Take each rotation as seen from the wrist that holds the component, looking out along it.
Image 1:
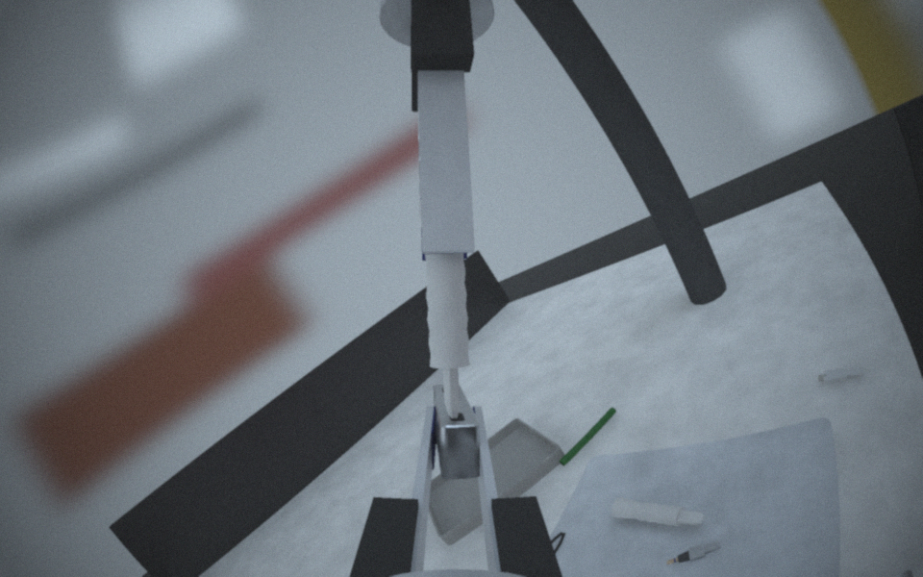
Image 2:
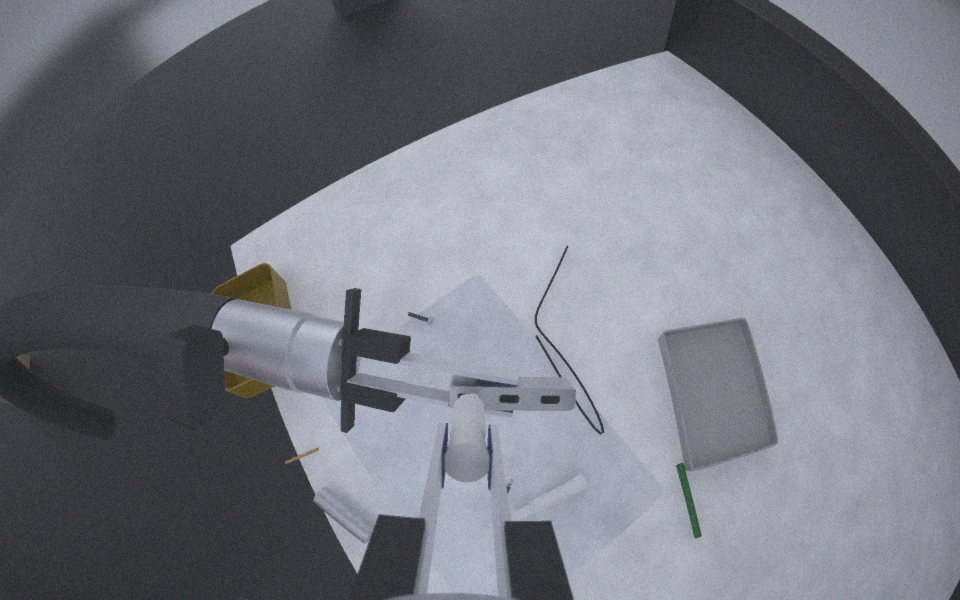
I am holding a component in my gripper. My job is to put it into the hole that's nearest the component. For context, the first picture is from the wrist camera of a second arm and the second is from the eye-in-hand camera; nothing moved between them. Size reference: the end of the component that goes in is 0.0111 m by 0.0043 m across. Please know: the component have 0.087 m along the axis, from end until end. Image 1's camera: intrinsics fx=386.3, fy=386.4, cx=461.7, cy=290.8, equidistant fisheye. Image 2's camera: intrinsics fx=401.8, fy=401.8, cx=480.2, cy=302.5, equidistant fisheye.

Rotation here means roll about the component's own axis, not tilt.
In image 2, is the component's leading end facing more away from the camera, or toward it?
away

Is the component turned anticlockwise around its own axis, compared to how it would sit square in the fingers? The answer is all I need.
yes

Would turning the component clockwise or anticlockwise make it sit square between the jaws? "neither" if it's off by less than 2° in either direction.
clockwise
